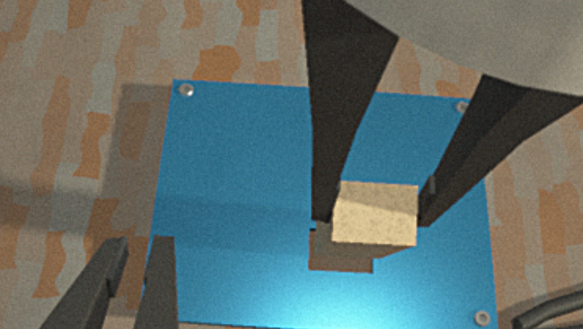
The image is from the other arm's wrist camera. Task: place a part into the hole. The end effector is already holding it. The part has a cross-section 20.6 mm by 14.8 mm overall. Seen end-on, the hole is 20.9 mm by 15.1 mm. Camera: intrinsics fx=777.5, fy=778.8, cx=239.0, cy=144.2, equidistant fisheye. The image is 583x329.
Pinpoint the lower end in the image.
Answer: (348, 233)

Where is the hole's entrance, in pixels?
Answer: (340, 250)

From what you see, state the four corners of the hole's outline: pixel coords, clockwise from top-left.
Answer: (309, 228), (372, 231), (373, 273), (308, 270)

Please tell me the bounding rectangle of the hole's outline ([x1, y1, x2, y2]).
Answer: [308, 228, 373, 273]

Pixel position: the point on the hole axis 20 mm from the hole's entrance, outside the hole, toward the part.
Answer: (348, 221)

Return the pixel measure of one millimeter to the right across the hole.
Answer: 3.1

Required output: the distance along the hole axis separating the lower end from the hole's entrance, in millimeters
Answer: 11.8 mm

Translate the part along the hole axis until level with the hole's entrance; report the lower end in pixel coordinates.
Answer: (343, 250)

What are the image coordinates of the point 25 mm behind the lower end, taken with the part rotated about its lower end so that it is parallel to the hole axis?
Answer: (359, 193)

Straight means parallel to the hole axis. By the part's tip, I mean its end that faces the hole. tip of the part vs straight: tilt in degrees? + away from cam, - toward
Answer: +21°

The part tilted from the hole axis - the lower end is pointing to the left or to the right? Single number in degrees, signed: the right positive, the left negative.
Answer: -5

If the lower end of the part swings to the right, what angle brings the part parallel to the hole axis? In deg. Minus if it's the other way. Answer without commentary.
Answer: 5

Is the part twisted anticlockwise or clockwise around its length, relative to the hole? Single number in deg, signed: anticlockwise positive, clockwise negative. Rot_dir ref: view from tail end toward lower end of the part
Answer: 0
